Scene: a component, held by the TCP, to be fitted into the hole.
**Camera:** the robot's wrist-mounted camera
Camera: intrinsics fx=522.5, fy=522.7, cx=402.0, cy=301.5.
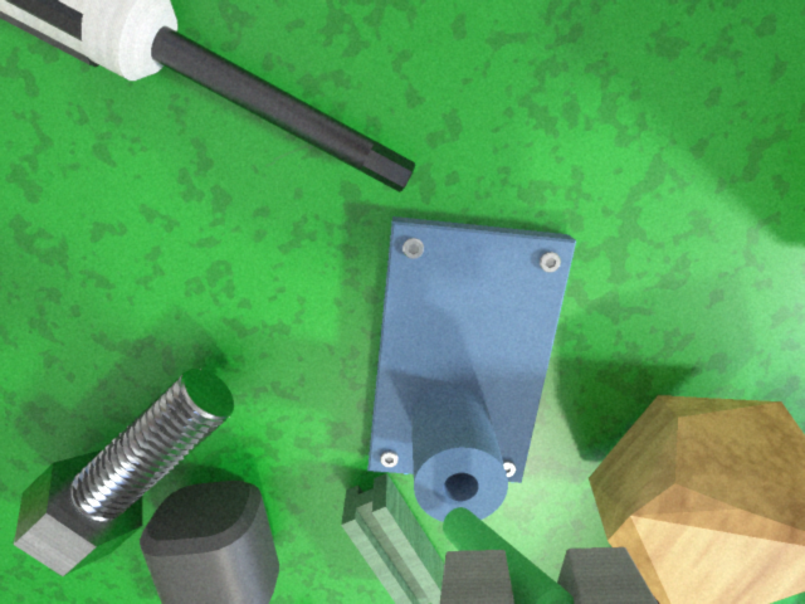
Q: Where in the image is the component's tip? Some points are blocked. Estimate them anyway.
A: (457, 523)
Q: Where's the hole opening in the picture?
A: (461, 487)
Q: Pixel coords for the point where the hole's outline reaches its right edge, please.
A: (478, 484)
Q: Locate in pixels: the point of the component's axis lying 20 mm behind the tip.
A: (500, 563)
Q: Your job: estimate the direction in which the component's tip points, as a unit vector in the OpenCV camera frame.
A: [-0.28, 0.05, 0.96]
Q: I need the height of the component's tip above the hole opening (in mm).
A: 4
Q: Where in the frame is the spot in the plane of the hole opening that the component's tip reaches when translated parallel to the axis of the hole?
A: (455, 510)
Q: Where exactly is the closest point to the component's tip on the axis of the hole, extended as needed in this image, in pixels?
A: (463, 500)
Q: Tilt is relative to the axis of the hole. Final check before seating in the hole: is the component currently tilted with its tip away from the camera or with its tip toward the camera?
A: It is tilted with its tip 21° away from the camera.
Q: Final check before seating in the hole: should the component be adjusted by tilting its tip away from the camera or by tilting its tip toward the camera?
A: It should be adjusted by tilting its tip 21° toward the camera.
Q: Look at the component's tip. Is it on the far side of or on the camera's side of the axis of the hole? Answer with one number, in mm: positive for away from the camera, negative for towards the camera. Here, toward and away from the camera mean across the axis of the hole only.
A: 6
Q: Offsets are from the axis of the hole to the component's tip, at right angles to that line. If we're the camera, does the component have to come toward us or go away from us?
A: toward us
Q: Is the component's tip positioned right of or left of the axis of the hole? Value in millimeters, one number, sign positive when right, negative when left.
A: -2
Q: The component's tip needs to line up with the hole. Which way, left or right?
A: Right
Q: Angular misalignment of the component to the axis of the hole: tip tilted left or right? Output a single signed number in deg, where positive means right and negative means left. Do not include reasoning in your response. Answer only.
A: -19
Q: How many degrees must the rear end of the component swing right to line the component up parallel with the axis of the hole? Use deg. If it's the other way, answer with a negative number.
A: -19
